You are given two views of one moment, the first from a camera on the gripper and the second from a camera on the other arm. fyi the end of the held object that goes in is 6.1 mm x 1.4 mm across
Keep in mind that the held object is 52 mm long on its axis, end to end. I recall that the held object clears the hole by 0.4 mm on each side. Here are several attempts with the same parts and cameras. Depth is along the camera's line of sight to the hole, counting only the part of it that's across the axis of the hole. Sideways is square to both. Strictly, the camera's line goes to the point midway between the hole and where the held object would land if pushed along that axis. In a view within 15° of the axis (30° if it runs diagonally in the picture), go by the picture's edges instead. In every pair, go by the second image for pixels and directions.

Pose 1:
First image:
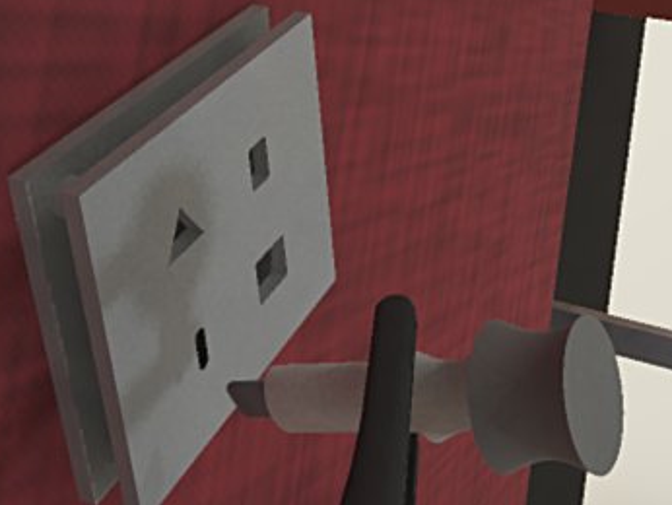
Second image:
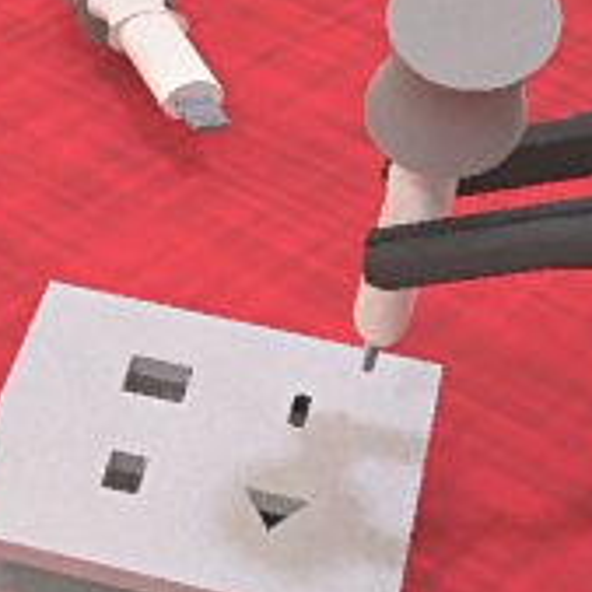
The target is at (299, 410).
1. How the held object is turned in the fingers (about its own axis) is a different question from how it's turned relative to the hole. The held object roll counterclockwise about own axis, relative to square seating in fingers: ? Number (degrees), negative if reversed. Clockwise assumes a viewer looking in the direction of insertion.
+7
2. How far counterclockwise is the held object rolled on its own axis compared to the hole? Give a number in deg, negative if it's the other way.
+7
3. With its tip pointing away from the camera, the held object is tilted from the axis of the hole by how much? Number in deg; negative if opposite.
+19
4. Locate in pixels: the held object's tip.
(368, 354)
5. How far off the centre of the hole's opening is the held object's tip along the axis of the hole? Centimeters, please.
0.99 cm

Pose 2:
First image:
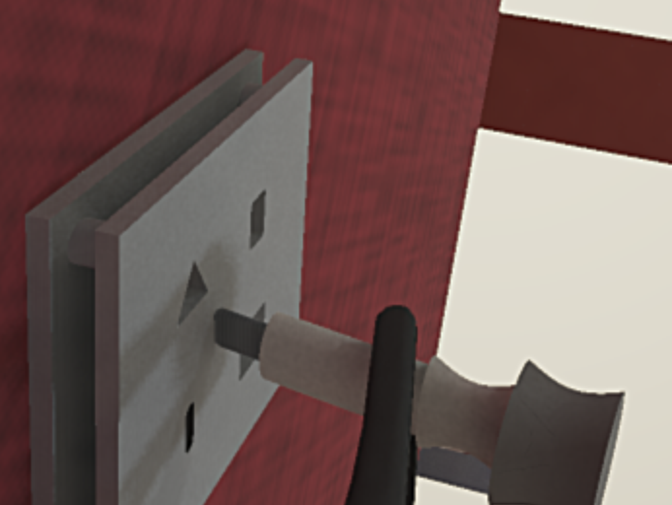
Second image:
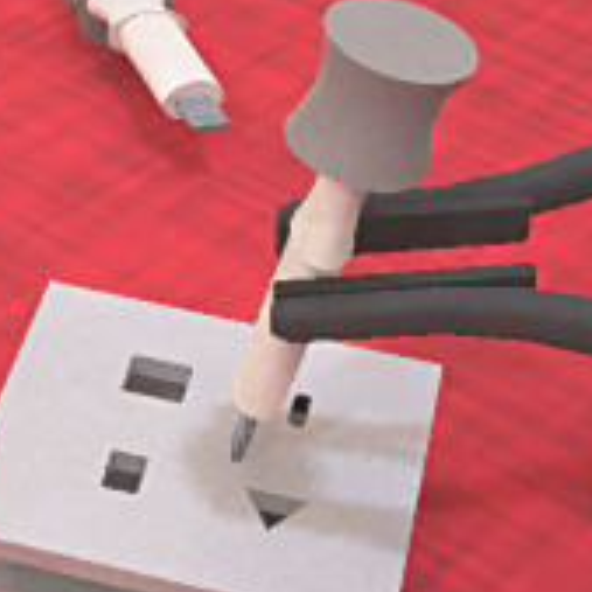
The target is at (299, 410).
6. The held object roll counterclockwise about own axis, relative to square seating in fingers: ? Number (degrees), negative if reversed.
0
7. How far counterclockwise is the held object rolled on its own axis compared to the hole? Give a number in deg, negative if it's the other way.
+8
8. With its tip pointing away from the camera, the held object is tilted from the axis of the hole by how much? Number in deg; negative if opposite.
-2
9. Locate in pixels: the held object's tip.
(236, 449)
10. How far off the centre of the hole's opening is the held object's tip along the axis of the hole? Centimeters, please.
0.03 cm

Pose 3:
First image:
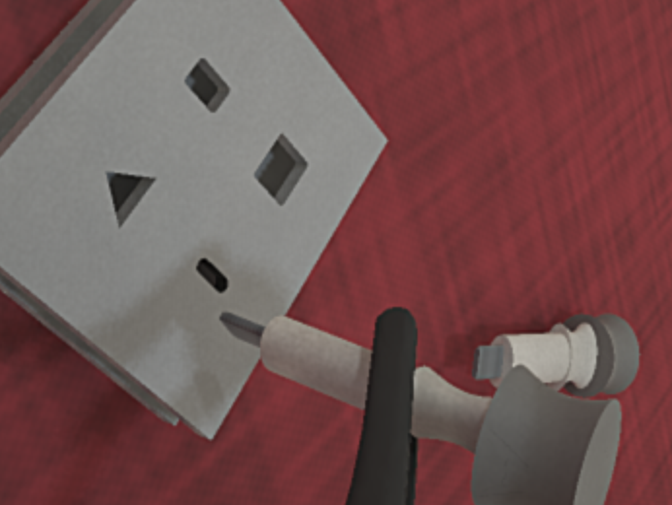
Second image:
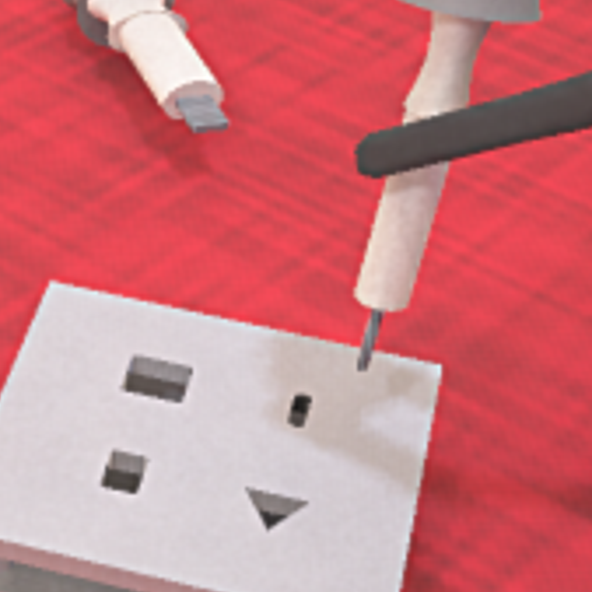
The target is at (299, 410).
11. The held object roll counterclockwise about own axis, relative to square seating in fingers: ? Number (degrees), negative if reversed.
+25
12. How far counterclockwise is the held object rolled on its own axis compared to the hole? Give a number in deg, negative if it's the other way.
+1
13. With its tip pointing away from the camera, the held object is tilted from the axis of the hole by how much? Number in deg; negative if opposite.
-17
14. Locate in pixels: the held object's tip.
(362, 364)
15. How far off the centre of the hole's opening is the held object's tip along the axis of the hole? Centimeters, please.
0.82 cm

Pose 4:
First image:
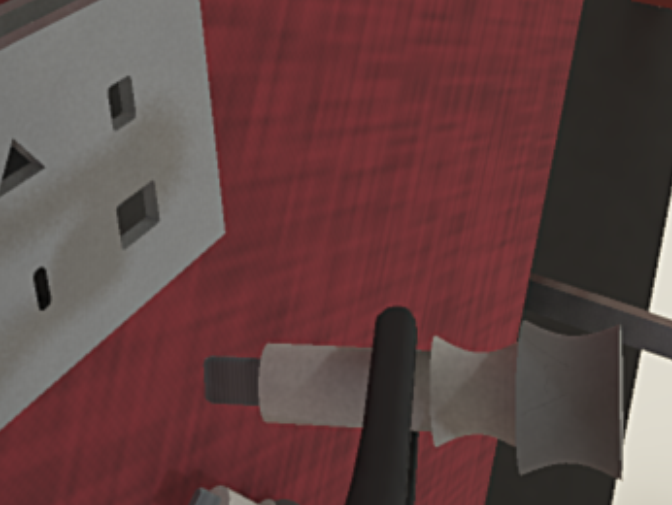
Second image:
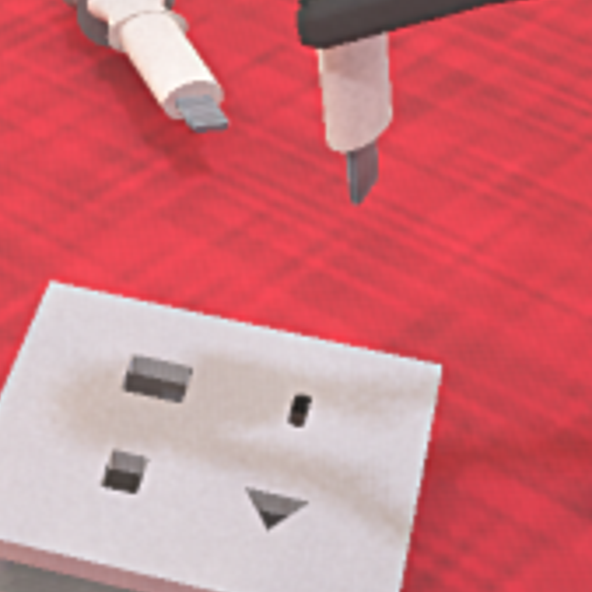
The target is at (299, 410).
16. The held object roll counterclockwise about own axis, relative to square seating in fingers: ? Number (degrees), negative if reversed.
-16
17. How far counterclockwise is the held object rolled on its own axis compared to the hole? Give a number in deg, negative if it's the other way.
-15
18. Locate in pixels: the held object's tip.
(364, 191)
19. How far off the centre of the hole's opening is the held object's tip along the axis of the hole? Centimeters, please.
2.84 cm

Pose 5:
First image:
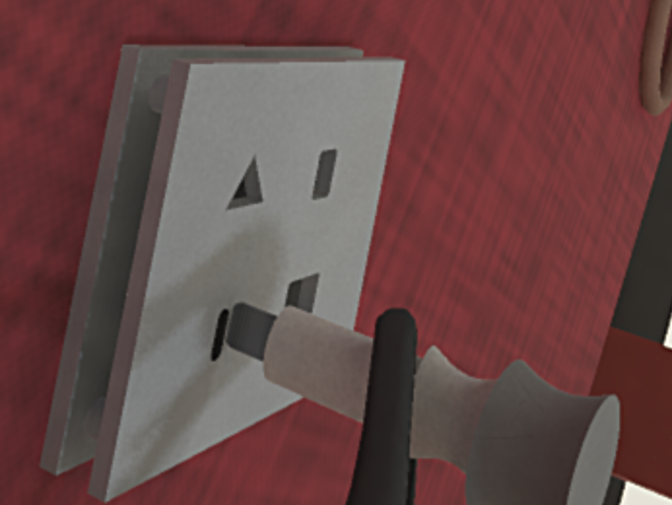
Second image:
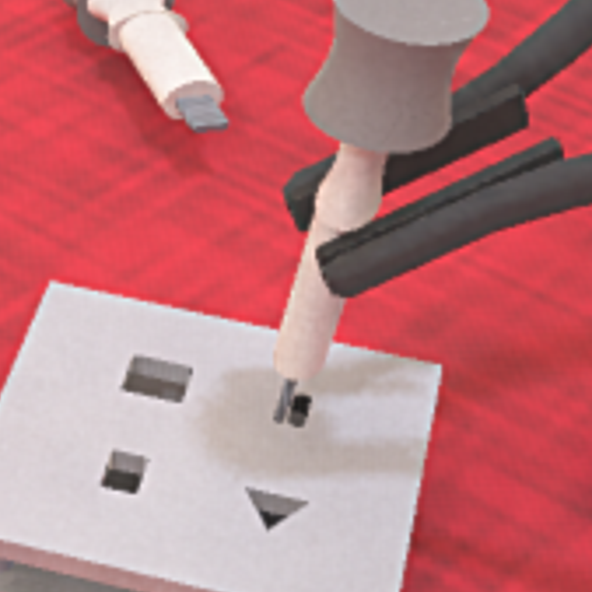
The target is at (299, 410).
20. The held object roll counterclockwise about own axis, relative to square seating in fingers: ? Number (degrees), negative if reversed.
-29
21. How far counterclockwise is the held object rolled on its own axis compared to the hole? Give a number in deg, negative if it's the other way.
-3
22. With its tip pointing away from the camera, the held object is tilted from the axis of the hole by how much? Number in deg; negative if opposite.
0
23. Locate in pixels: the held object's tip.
(282, 410)
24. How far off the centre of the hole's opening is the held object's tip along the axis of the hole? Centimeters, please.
0.02 cm

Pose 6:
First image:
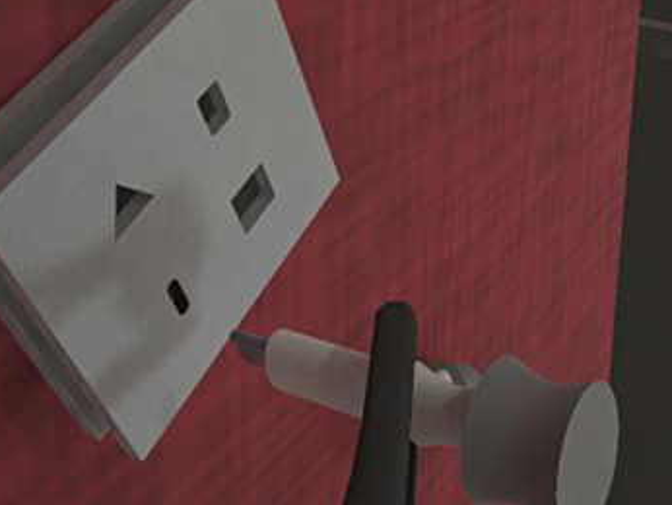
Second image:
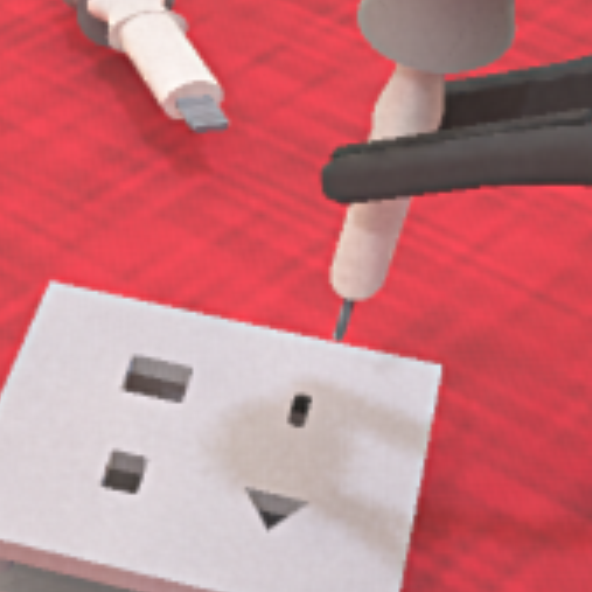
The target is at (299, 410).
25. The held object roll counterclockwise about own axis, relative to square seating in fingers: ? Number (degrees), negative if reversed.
+15
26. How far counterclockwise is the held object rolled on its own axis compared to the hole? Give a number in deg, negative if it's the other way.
-2
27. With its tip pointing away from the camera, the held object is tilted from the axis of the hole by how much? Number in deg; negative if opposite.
+7
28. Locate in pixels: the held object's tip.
(341, 326)
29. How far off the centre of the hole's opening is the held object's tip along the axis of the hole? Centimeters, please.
1.13 cm
